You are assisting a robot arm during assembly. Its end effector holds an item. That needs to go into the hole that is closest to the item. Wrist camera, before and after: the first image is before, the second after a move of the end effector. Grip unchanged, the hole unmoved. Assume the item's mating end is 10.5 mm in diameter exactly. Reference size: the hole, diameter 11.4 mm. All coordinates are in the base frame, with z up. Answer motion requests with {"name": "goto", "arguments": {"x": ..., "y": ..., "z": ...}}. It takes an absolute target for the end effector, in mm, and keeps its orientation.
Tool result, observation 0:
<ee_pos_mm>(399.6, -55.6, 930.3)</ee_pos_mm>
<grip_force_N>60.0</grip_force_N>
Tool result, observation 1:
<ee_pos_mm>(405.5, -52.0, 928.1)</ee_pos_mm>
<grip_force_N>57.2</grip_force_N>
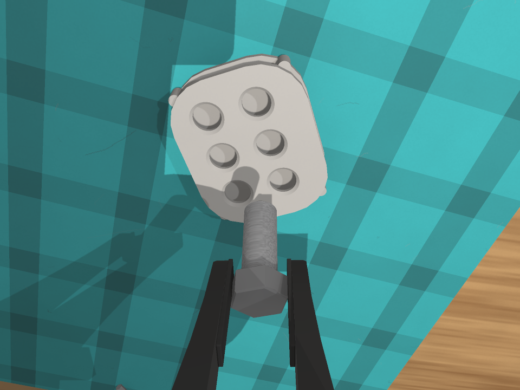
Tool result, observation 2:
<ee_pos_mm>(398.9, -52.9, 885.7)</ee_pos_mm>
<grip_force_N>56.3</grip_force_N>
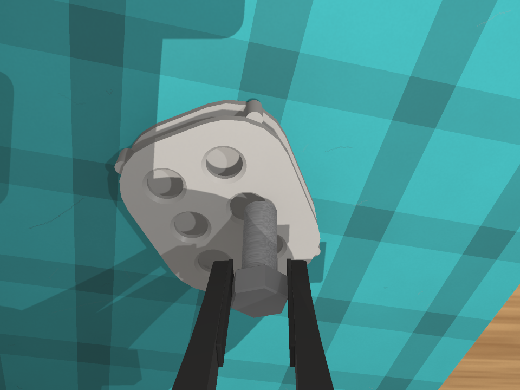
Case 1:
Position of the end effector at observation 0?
(399.6, -55.6, 930.3)
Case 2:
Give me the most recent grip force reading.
56.3 N
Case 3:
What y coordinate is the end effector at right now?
-52.9 mm
